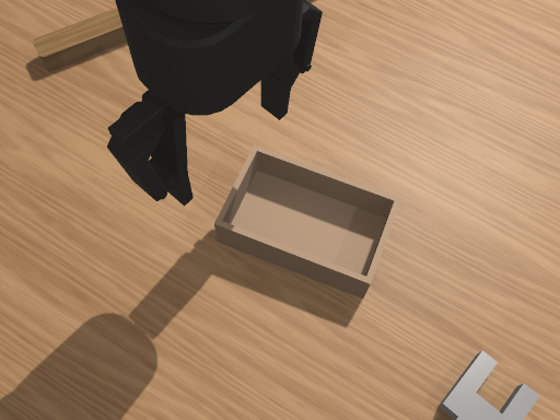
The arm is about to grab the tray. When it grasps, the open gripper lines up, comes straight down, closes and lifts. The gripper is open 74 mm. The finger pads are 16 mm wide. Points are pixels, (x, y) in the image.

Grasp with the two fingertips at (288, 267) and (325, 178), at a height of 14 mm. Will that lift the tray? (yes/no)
yes
